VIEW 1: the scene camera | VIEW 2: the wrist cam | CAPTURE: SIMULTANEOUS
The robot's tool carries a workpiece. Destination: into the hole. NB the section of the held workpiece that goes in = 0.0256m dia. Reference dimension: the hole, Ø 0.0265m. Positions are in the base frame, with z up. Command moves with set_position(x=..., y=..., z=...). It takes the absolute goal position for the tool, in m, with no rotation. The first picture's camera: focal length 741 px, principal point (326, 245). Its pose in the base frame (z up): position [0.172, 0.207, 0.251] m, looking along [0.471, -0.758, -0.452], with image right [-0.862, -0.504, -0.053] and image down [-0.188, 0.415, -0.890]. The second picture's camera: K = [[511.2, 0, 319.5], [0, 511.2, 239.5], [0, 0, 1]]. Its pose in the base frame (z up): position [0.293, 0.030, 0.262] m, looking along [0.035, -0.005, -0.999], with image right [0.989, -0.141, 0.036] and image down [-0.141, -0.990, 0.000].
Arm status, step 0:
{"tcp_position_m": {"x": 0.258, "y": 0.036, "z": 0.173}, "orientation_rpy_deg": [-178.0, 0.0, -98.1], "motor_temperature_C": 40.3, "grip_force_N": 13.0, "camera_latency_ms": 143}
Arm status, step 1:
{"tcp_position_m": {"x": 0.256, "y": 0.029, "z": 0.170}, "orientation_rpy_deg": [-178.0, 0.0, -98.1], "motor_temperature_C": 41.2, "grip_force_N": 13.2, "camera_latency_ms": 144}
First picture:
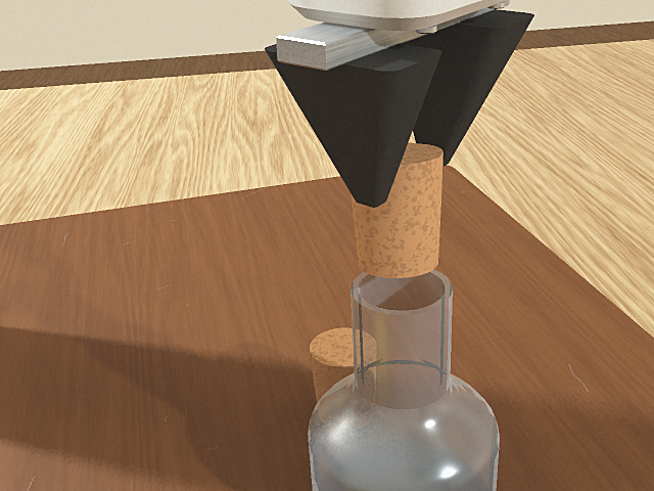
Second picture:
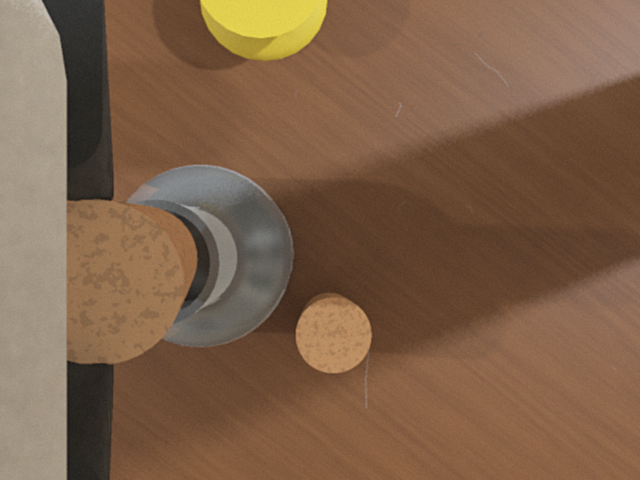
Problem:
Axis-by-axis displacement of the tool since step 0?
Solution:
{"x": -0.002, "y": -0.007, "z": -0.003}
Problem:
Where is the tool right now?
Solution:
{"x": 0.256, "y": 0.029, "z": 0.170}
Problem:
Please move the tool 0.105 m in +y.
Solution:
set_position(x=0.256, y=0.134, z=0.170)
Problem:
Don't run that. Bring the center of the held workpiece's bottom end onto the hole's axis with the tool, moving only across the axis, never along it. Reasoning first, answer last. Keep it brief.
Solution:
Now at {"x": 0.256, "y": 0.029, "z": 0.170}
Move by {"x": 0.000, "y": -0.001, "z": 0.000}
x: 0.256 + 0.000 = 0.256
y: 0.029 - 0.001 = 0.028
z: 0.170 + 0.000 = 0.170
Answer: set_position(x=0.256, y=0.028, z=0.170)
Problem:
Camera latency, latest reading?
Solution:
144 ms
